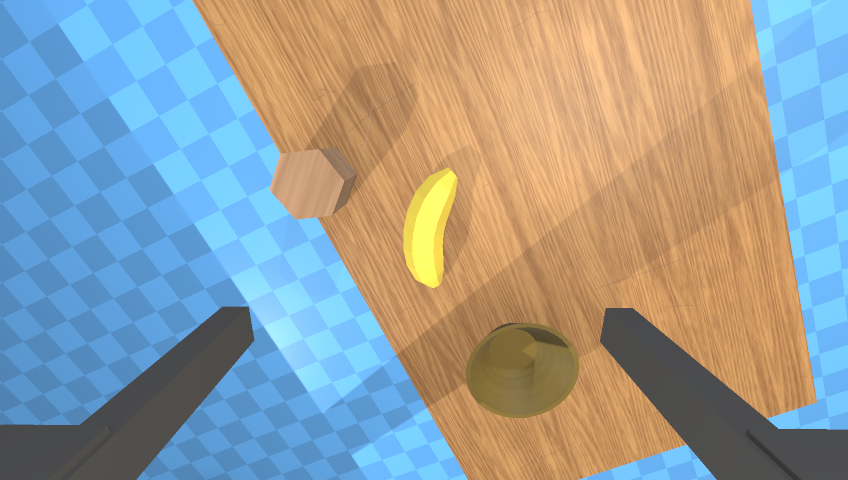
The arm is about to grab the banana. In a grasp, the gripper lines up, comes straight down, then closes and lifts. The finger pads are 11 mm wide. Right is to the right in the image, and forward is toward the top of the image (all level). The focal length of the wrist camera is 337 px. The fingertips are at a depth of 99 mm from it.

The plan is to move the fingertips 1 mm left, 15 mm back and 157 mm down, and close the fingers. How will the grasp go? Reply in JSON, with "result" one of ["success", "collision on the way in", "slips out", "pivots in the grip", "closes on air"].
{"result": "success"}
